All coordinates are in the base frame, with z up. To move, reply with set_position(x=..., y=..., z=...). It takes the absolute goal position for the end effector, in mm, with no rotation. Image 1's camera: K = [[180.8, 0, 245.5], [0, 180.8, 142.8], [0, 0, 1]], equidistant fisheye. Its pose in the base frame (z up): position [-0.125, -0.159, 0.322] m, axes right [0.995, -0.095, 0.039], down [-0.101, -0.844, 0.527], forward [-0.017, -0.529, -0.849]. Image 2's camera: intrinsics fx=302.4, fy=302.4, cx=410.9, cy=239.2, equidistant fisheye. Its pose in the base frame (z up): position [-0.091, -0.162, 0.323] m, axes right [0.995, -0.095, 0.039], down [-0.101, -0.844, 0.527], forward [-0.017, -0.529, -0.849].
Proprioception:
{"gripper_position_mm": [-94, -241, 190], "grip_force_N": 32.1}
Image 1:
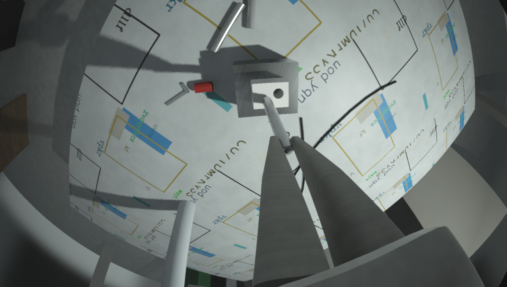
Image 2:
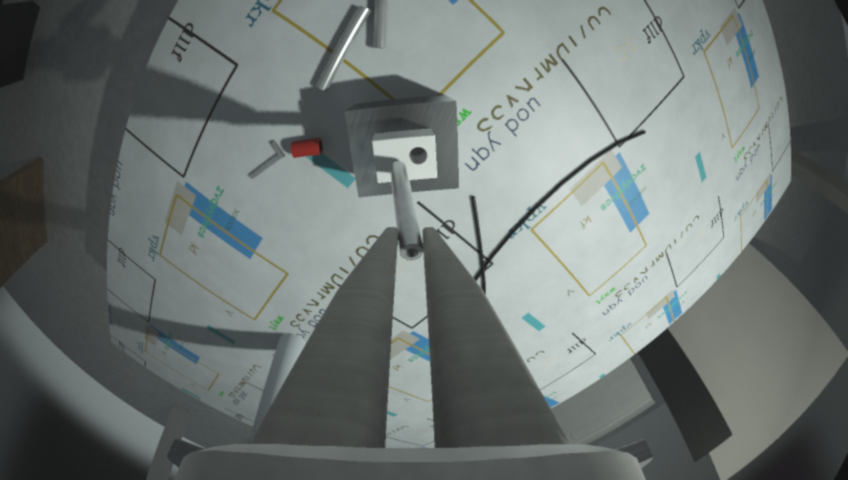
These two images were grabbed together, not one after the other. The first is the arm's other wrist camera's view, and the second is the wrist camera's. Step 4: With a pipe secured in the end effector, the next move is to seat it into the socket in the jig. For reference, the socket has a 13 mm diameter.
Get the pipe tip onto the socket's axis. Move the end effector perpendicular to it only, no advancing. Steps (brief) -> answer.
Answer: Now at [-94, -241, 190]
Move by [15, 7, 0]
x: -94 + 15 = -79
y: -241 + 7 = -234
z: 190 + 0 = 190
Answer: set_position(x=-79, y=-234, z=190)
